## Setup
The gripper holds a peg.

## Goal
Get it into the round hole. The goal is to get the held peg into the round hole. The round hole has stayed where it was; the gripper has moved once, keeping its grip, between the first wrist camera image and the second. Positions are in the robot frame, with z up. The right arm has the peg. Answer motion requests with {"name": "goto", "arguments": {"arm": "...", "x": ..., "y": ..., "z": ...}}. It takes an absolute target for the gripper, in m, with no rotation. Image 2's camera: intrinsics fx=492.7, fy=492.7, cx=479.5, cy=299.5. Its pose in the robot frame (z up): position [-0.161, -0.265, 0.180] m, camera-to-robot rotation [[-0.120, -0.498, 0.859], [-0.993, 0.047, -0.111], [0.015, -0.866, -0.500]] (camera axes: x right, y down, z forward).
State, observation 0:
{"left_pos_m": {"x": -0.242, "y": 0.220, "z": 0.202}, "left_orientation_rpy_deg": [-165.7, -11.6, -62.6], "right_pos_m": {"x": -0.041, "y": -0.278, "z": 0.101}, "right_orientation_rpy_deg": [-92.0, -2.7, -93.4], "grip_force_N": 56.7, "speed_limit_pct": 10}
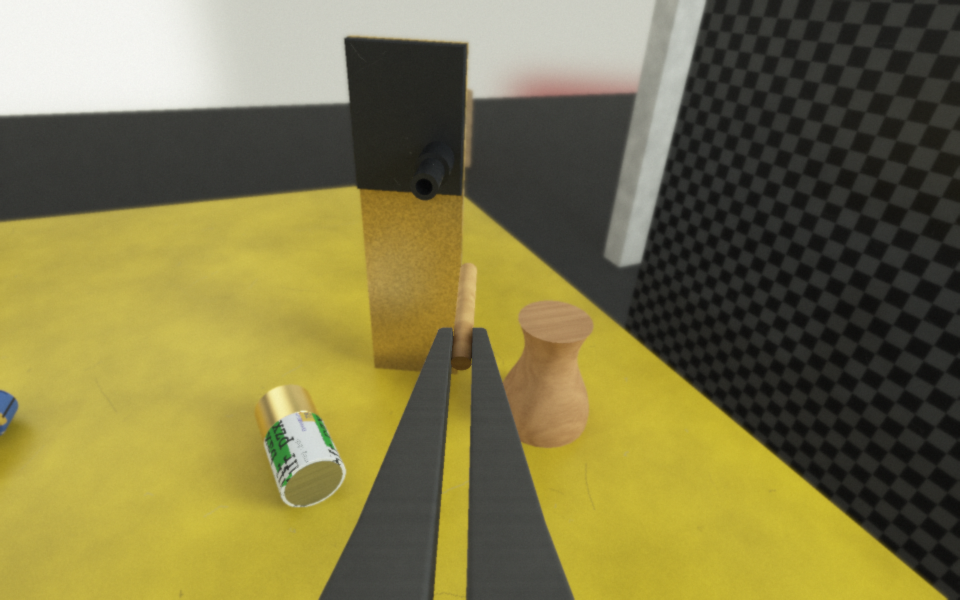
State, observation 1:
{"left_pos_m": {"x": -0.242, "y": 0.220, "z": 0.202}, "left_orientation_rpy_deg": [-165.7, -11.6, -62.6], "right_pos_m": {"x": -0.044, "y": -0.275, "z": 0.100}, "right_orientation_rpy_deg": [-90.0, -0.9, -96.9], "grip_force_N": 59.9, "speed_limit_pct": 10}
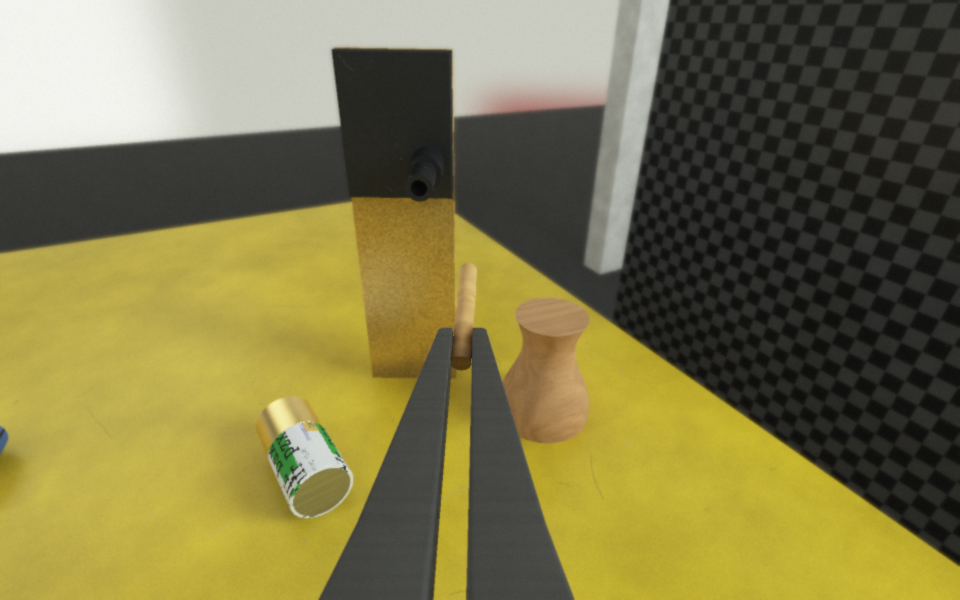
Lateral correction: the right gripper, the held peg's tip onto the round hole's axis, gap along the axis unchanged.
{"name": "goto", "arguments": {"arm": "right", "x": -0.042, "y": -0.256, "z": 0.117}}

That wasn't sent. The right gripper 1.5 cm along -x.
{"name": "goto", "arguments": {"arm": "right", "x": -0.059, "y": -0.275, "z": 0.100}}

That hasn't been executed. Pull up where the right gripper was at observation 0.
{"x": -0.041, "y": -0.278, "z": 0.101}

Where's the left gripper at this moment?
{"x": -0.242, "y": 0.220, "z": 0.202}
